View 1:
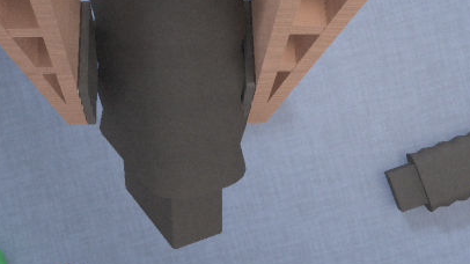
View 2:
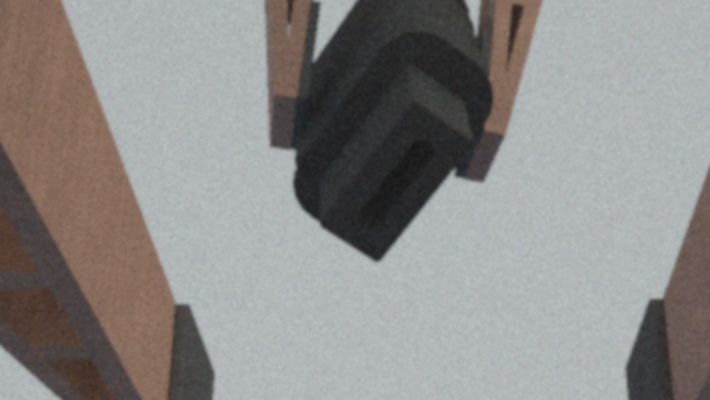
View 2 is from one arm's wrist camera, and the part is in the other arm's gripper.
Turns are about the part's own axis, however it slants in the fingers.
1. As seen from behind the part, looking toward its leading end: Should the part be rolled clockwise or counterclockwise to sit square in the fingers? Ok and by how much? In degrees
clockwise, 26.2 degrees
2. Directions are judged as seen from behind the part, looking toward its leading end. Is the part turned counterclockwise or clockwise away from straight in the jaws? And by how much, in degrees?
counterclockwise, 26.2 degrees
